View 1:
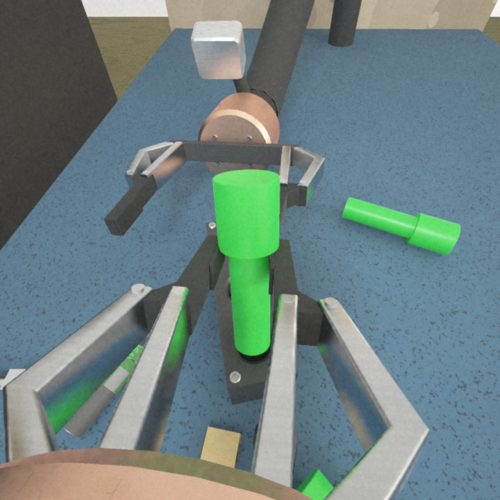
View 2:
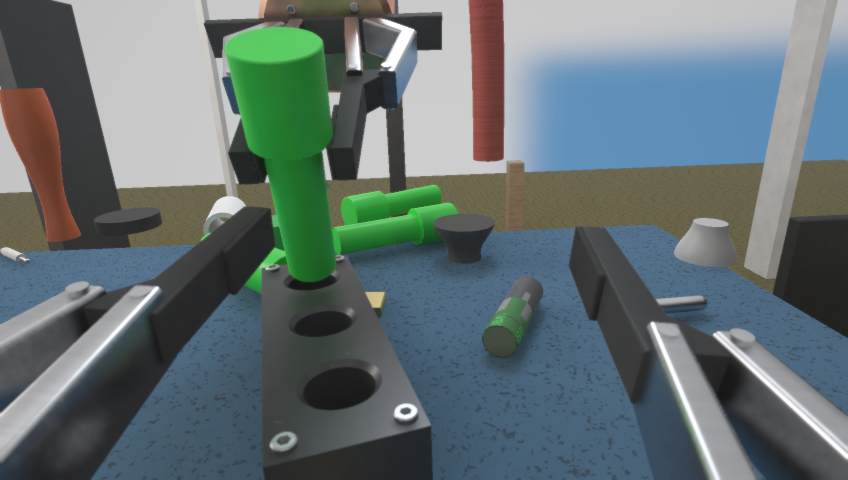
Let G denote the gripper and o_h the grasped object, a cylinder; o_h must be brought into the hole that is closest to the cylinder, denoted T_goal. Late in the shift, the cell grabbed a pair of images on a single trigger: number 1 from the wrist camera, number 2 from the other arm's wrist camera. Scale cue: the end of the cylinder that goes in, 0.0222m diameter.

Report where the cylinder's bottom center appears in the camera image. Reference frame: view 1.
(252, 341)
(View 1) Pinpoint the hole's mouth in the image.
(253, 343)
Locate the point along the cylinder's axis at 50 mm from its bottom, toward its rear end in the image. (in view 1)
(249, 274)
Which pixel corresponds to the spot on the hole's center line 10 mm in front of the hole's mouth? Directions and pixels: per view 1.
(253, 337)
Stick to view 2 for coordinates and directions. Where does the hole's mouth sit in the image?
(312, 278)
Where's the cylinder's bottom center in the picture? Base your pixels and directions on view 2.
(312, 264)
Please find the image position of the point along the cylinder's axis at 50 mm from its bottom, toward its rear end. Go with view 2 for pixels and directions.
(297, 177)
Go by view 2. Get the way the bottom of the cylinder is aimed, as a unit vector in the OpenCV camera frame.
[-0.04, 0.74, 0.68]
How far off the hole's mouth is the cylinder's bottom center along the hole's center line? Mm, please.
6.6 mm
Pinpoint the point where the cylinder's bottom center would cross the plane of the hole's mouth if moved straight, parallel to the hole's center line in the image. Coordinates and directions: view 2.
(314, 277)
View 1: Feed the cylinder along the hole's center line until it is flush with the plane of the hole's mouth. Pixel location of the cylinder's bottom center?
(252, 345)
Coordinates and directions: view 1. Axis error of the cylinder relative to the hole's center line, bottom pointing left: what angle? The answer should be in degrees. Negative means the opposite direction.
0
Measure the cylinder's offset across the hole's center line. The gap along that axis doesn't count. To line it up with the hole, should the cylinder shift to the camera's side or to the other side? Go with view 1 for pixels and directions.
the other side
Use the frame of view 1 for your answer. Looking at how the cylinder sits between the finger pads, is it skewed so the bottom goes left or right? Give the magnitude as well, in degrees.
Right, 3 degrees
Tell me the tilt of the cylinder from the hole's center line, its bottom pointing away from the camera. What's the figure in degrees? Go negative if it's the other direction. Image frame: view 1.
-24
